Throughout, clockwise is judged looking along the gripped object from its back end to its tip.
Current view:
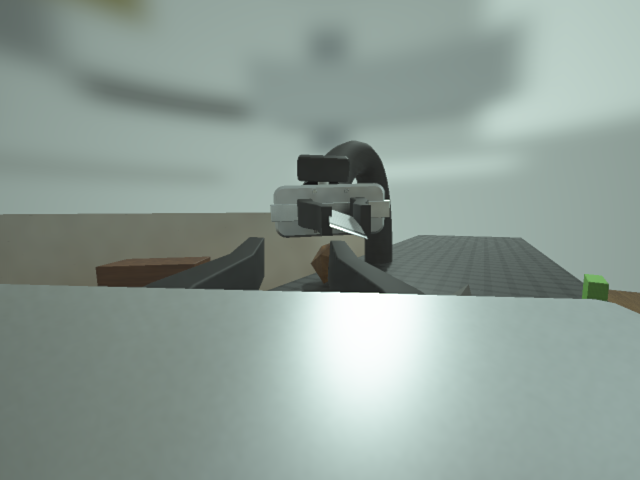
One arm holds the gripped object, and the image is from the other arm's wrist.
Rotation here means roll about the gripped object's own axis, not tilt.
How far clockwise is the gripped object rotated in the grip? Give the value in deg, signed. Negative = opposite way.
-20
